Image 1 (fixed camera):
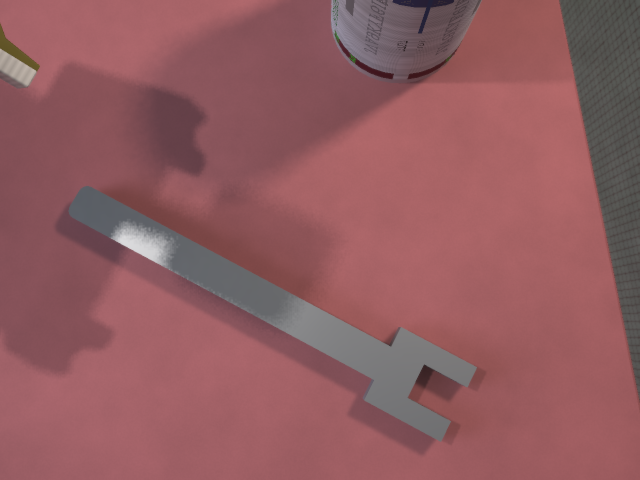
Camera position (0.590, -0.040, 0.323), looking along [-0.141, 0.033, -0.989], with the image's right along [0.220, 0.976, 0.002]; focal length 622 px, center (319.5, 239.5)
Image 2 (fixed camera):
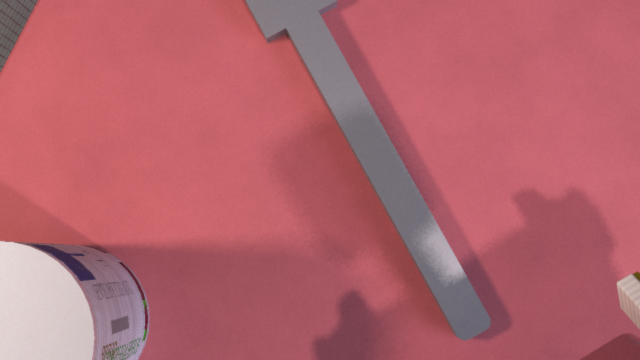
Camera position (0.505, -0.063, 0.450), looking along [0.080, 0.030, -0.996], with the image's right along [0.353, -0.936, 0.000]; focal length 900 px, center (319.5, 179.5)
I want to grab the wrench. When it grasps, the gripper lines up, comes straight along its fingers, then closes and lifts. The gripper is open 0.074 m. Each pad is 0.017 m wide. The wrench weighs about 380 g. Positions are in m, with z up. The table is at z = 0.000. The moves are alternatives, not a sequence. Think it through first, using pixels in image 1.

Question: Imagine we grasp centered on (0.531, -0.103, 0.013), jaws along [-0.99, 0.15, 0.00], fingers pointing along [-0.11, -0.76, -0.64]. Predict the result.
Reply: Open fingertips: (168, 172) and (174, 318)
Their height above the table: 0.013 m
Way in: clear.
The fingers overlap it by 0.006 m from their tips.
They meet a corner or a slope.
That's too steep for friction to hold.
Answer: It slips out of the fingers as they lift.

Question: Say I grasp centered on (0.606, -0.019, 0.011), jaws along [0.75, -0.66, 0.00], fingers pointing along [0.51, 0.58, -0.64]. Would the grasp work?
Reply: Open fingertips: (331, 422) and (401, 288)
Their height above the table: 0.011 m
Way in: clear.
The fingers overlap it by 0.010 m from their tips.
Width at the pads: 0.017 m
Once gripped, the pads press on it head-on.
Weight: about 380 g
Center of mass: (280, 308)
The pads can hold that.
Answer: Yes
